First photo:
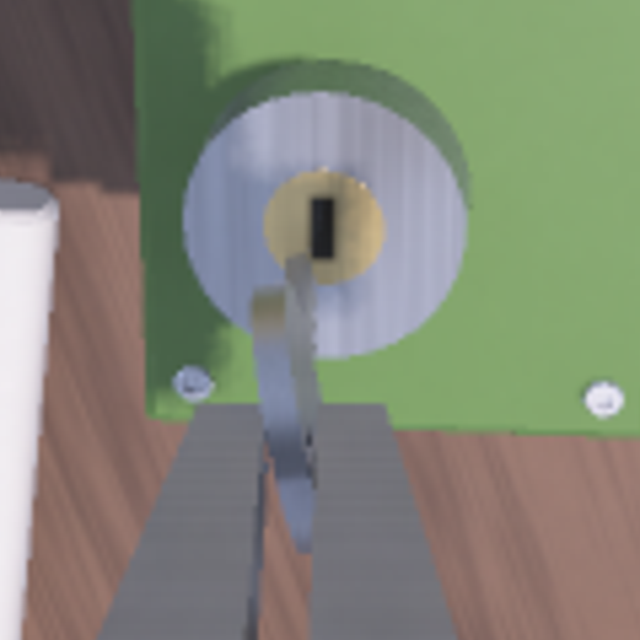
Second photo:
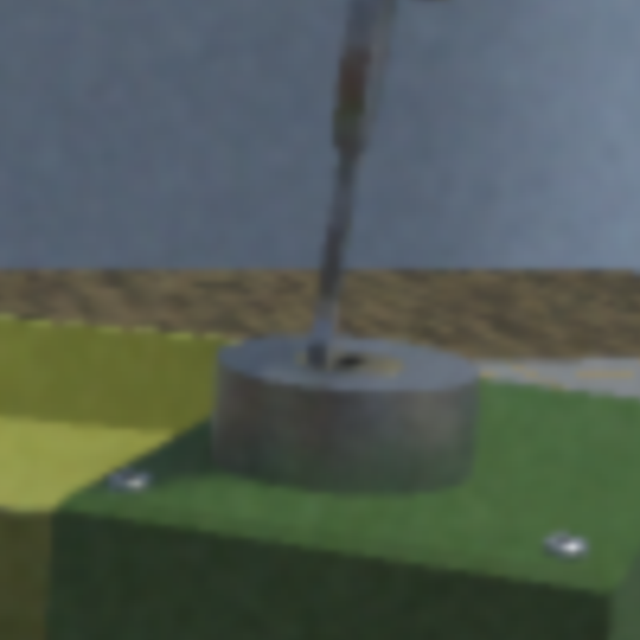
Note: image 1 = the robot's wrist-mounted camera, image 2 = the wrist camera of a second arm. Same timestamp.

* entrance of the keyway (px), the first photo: [323, 227]
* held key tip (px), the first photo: [302, 271]
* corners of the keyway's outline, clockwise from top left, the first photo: [310, 194], [337, 195], [337, 260], [310, 259]
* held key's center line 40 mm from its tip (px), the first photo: [294, 447]
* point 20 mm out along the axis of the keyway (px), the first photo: [302, 306]
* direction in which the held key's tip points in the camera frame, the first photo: [0.00, -0.37, 0.93]
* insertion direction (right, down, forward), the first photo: [0.09, -0.38, 0.92]
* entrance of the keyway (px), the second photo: [349, 362]
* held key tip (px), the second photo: [317, 365]
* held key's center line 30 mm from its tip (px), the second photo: [362, 80]
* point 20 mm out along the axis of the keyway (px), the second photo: [362, 173]
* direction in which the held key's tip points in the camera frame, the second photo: [-0.16, 0.98, 0.07]
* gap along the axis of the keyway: 0.2 mm
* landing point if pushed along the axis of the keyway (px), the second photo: [317, 367]
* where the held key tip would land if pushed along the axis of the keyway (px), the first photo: [303, 270]
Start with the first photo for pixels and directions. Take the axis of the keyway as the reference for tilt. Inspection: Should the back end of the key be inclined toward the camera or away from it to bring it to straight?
The back end should be inclined 2° away from the camera.
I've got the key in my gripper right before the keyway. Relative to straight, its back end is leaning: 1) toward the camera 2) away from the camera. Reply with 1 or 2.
1
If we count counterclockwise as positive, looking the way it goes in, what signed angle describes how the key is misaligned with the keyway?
11°
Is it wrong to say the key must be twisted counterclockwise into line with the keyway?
Yes
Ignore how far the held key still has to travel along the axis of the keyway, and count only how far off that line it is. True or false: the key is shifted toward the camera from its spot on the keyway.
False
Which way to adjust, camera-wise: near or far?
Near.
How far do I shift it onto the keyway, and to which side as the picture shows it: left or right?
0.9 mm to the right
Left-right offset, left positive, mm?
0.9 mm
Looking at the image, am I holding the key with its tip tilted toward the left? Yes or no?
Yes
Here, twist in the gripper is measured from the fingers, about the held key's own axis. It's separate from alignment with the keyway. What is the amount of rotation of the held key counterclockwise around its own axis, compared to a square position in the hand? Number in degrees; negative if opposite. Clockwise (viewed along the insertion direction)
11
